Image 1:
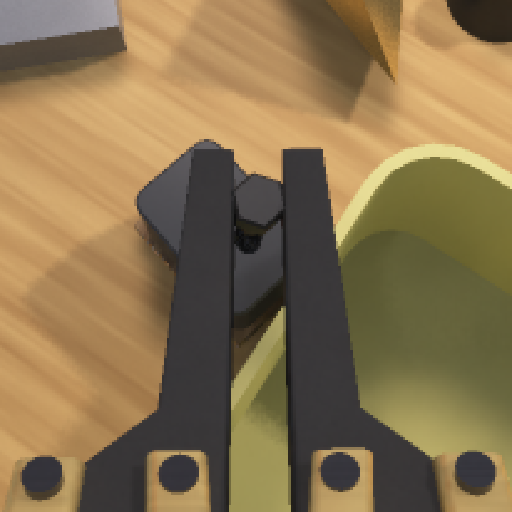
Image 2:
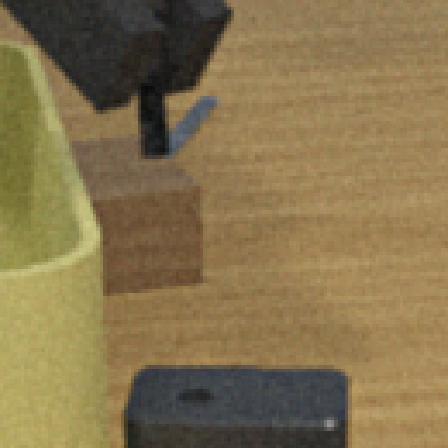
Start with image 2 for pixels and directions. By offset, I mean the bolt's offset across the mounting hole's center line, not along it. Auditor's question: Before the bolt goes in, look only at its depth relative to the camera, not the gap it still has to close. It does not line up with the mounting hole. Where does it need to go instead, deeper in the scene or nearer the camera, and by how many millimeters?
Nearer the camera, 5.0 mm
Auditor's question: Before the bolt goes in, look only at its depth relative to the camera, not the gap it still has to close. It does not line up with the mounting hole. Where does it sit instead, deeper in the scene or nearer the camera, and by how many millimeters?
Deeper in the scene, 5.0 mm
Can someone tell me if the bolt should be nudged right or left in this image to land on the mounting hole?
It should be nudged right.
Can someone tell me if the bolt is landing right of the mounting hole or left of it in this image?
It's landing left of it.
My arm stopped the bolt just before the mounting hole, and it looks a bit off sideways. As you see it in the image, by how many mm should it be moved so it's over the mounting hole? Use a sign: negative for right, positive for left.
-4.9 mm
